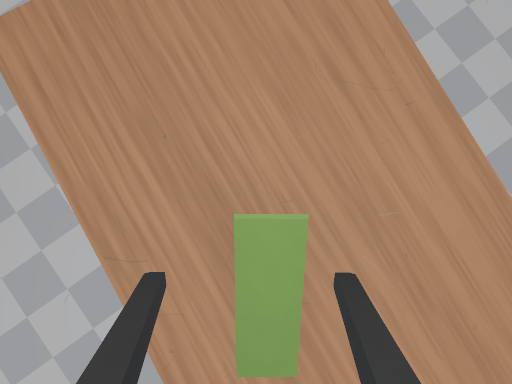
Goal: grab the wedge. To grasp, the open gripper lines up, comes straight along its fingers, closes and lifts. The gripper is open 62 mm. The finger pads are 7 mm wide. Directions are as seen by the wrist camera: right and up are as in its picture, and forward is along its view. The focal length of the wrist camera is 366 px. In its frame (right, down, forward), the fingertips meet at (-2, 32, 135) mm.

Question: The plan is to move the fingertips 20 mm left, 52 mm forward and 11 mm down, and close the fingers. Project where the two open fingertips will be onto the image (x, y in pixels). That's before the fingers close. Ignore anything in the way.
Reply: (151, 275) and (273, 275)

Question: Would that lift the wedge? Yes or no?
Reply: No

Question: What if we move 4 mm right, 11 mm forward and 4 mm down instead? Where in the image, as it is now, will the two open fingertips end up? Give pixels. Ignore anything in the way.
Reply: (181, 282) and (338, 283)
